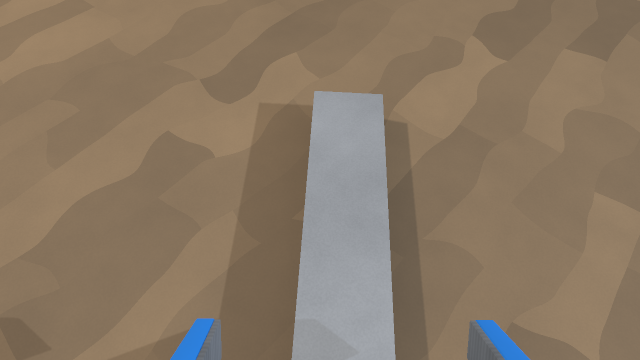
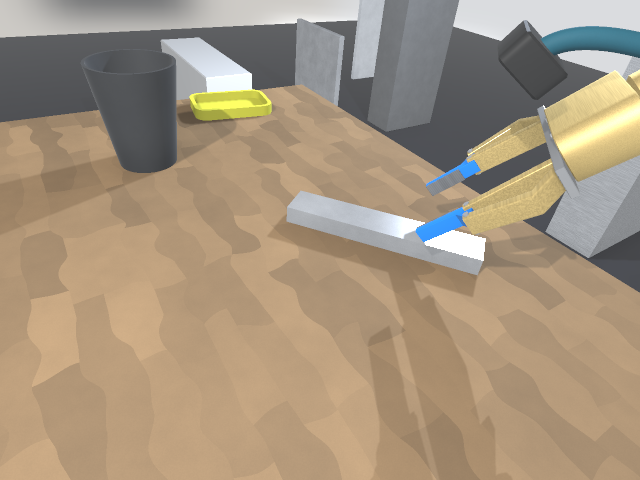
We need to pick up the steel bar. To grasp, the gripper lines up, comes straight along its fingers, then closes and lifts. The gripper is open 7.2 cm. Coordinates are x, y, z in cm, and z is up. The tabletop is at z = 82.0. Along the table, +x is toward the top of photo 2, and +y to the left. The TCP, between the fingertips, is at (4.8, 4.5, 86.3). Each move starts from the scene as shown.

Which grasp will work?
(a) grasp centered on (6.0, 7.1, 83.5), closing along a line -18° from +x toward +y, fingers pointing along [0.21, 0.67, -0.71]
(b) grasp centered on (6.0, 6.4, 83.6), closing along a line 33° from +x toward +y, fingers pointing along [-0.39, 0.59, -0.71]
(a)

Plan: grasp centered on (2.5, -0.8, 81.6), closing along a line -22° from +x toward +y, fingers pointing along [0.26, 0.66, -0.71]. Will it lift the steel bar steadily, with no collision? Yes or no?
No

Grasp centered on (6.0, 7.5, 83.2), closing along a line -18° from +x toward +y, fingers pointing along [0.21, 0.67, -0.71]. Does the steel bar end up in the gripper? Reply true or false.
true

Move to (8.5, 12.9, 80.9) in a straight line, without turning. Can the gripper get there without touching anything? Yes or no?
No
